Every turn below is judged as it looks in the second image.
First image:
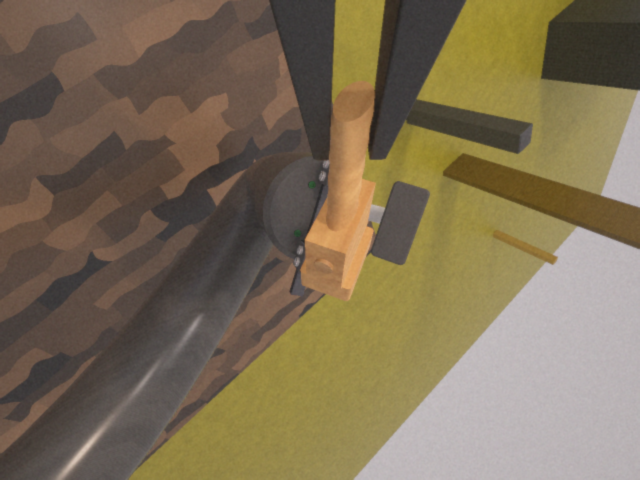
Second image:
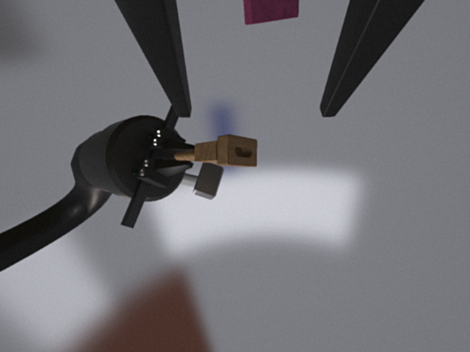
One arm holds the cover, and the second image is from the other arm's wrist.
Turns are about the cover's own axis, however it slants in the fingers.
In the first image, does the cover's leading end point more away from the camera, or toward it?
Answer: away

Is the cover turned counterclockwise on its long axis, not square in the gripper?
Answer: yes

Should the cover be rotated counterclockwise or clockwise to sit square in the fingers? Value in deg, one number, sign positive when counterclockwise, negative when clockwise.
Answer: -22.3
